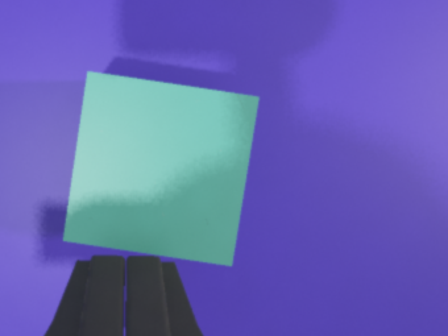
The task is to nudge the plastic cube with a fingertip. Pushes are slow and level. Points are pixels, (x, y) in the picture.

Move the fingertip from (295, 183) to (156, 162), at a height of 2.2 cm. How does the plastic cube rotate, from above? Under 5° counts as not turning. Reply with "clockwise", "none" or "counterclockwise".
none
